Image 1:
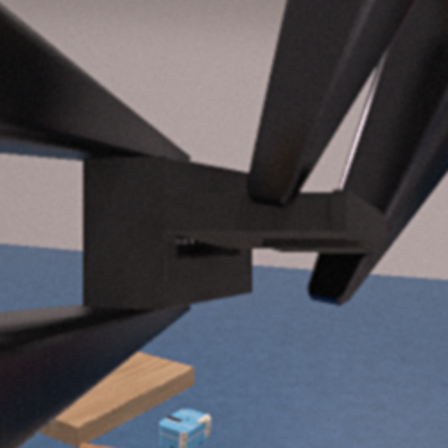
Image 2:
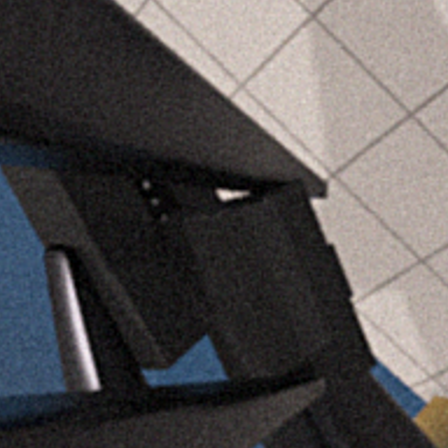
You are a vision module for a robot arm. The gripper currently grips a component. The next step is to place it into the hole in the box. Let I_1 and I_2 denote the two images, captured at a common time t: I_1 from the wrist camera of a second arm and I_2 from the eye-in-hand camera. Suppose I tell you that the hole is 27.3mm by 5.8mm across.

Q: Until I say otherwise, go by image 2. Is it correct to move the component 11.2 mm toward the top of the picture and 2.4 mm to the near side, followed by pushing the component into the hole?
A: Not yet. Roll the component 7° counterclockwise, as seen from its tail end. Then make that move, and push it straight in.
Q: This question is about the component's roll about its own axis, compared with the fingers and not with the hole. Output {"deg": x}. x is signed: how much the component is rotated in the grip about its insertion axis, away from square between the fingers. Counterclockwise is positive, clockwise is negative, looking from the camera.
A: {"deg": 28}
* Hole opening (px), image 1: (211, 241)
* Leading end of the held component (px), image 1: (198, 224)
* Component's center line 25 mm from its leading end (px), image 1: (345, 223)
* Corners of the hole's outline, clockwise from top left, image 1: (176, 223), (239, 225), (239, 255), (176, 259)
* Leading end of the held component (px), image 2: (204, 295)
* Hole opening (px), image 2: (173, 225)
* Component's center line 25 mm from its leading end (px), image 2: (309, 284)
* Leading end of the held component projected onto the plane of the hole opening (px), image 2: (194, 295)
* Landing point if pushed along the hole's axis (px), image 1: (183, 224)
